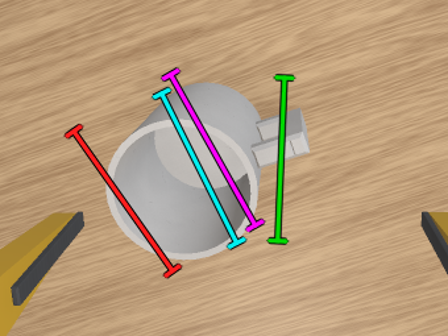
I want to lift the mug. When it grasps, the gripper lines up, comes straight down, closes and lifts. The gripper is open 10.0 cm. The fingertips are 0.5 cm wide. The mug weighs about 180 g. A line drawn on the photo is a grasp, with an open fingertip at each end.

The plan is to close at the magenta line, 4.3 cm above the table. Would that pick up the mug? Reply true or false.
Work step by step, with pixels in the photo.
Open fingertips: (170, 74) and (255, 225)
Way in: clear.
The fingers overlap it by 3.6 cm from their tips.
Width at the pads: 7.0 cm
Once gripped, the pads press on it about 5° from head-on.
Weight: about 180 g
Center of mass: (208, 154), 0.7 cm horizontally from the middle of where it's gripped
The pads can hold that.
Answer: true
